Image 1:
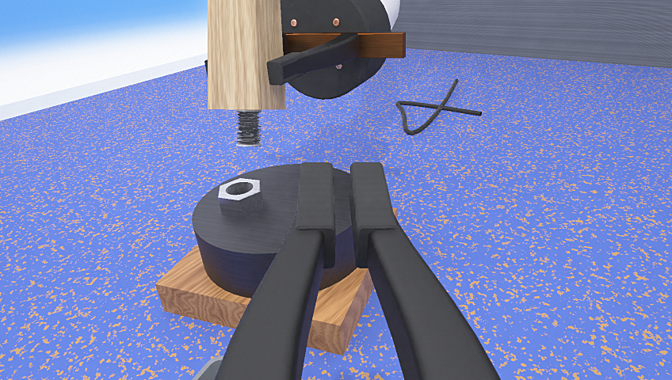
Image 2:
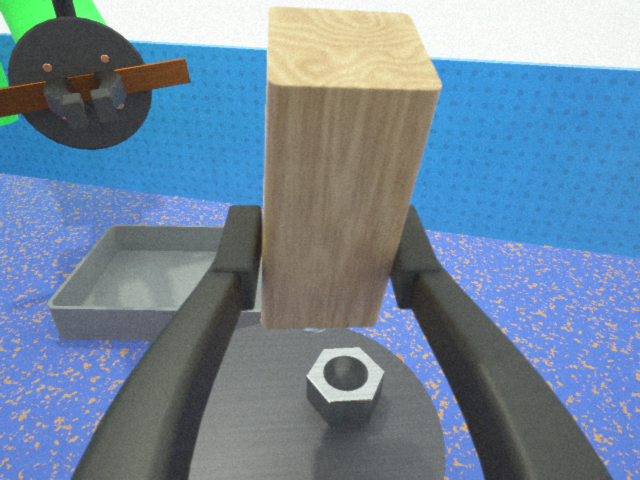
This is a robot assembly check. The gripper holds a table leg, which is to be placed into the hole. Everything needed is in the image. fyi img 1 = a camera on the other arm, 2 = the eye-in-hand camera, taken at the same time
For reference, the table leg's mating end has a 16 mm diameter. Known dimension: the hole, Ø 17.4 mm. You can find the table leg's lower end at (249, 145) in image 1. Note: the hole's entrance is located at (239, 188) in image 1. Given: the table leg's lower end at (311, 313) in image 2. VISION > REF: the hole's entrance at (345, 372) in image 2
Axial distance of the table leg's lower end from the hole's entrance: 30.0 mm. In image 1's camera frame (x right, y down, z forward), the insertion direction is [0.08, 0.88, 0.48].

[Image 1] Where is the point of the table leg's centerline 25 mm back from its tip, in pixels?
(248, 102)
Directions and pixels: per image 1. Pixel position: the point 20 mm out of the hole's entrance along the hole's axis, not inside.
(233, 159)
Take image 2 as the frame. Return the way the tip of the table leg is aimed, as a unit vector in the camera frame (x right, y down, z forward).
[-0.08, 0.65, 0.76]
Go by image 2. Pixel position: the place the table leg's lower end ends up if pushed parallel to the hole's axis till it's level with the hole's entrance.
(311, 374)
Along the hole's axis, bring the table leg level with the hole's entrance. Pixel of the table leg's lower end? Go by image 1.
(257, 190)
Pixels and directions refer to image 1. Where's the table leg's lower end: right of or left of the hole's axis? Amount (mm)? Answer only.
10.6 mm right
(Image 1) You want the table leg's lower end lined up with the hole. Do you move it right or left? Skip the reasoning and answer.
Left
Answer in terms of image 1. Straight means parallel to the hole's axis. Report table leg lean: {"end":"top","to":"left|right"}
{"end":"top","to":"right"}
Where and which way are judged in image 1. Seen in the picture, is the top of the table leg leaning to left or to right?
right
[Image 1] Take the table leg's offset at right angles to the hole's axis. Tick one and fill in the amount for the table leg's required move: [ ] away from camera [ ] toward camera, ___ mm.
Away from camera, 7.8 mm
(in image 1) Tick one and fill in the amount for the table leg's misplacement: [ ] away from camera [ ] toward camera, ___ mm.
Toward camera, 7.8 mm
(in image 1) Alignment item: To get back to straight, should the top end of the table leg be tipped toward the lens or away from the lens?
The top end should be tipped 17° toward the lens.
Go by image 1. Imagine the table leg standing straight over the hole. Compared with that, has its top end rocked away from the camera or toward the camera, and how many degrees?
Away from the camera, 17 degrees.
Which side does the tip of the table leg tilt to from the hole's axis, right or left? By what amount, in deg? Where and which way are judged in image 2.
5 degrees left
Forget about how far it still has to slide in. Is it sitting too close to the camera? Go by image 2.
Yes
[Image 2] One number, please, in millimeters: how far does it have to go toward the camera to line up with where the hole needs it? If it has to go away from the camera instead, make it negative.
-1.6 mm
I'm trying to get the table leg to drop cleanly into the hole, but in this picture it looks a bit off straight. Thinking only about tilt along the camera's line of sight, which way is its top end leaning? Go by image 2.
Toward the camera
